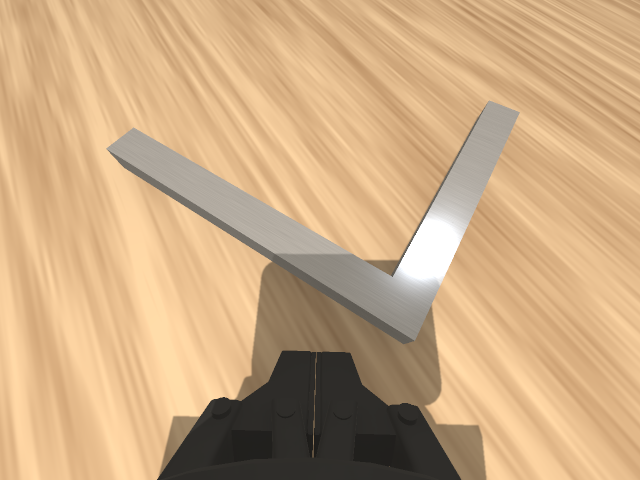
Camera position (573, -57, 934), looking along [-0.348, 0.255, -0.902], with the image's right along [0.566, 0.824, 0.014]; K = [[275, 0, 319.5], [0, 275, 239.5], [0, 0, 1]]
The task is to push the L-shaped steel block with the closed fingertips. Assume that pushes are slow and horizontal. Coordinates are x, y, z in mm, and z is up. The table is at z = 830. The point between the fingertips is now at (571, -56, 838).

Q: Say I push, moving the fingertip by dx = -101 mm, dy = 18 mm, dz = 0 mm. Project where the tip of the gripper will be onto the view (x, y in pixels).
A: (225, 143)

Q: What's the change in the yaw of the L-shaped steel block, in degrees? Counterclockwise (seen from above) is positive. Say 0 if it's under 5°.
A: -20
